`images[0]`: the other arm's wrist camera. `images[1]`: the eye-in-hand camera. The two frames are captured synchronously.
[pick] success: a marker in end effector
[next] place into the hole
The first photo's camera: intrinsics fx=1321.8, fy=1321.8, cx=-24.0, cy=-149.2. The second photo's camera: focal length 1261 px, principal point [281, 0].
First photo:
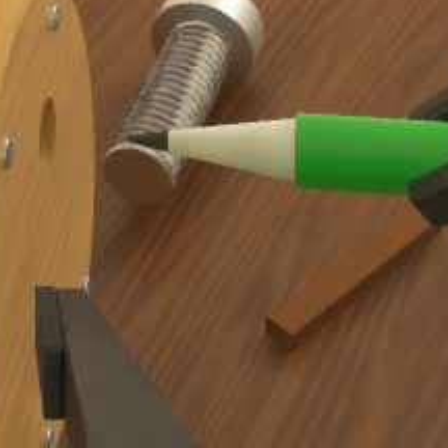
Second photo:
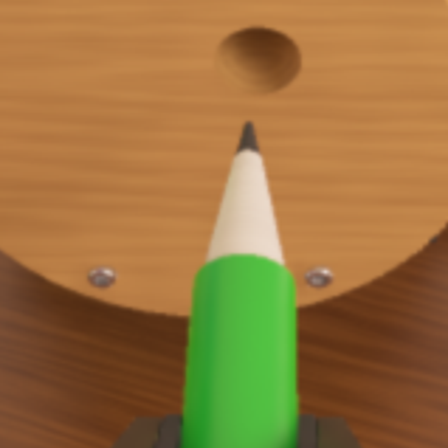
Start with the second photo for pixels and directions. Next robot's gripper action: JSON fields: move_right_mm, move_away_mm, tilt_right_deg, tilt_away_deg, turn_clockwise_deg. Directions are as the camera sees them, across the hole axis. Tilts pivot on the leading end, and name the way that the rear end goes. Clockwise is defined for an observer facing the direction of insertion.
{"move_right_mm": 1.1, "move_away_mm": 1.0, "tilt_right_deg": 0, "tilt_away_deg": 0, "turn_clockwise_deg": 0}
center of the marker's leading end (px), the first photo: [128, 138]
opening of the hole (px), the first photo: [47, 133]
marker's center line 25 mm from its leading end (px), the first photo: [266, 148]
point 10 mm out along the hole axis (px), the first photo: [100, 137]
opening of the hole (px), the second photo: [258, 61]
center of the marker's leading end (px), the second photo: [248, 124]
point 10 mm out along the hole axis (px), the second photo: [257, 104]
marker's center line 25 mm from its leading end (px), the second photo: [244, 256]
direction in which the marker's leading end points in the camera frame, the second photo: [0.00, -0.60, 0.80]
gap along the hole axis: 1.6 cm
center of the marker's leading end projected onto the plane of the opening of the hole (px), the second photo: [250, 56]
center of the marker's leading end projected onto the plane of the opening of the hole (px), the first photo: [46, 133]

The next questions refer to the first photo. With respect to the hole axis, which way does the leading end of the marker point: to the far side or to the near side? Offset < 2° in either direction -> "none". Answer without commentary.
none
